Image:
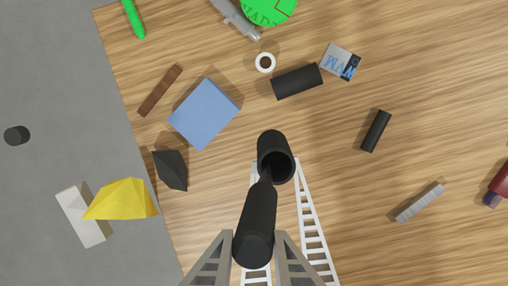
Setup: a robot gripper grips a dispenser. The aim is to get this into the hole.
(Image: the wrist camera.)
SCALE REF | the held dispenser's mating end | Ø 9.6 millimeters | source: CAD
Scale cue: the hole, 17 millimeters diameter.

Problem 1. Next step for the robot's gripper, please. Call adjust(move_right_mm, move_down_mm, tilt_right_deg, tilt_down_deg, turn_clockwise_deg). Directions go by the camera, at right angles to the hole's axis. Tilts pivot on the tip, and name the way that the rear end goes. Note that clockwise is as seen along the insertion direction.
adjust(4.3, 0.4, 5, 0, 0)
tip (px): [268, 166]
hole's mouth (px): [276, 166]
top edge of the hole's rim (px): [276, 151]
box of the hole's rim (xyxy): [260, 151, 292, 182]
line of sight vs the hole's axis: 15°
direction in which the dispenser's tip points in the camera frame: [0.09, -0.20, 0.98]
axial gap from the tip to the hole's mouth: 1 mm
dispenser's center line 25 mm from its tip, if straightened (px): [270, 180]
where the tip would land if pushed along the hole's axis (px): [268, 166]
